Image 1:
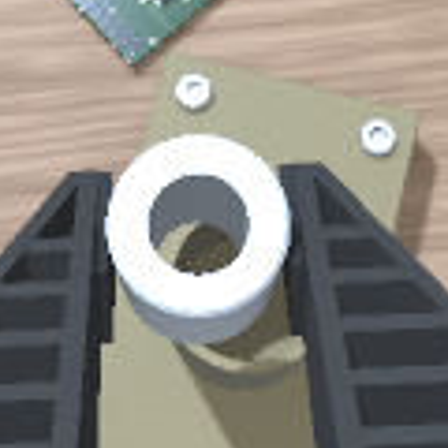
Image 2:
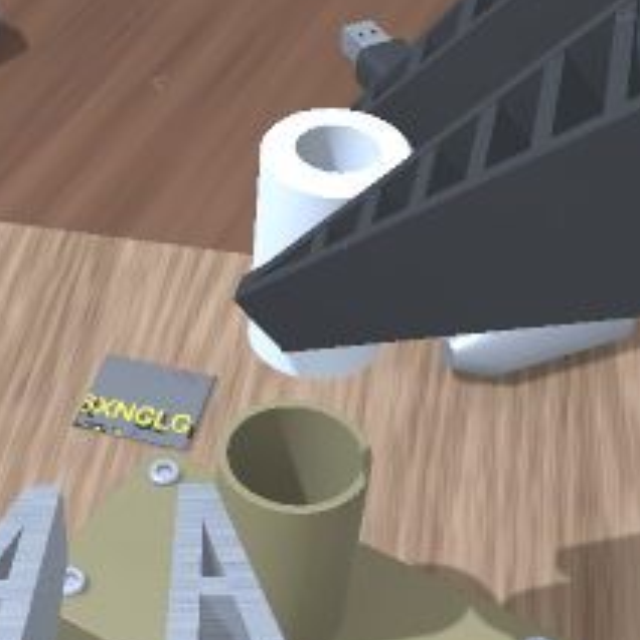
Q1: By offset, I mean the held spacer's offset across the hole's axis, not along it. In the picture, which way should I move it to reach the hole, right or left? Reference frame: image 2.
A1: left

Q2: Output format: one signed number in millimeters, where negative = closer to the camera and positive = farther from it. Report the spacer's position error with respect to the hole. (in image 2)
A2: -6.3

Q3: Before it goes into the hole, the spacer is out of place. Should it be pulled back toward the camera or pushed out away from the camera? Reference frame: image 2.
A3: Pushed out
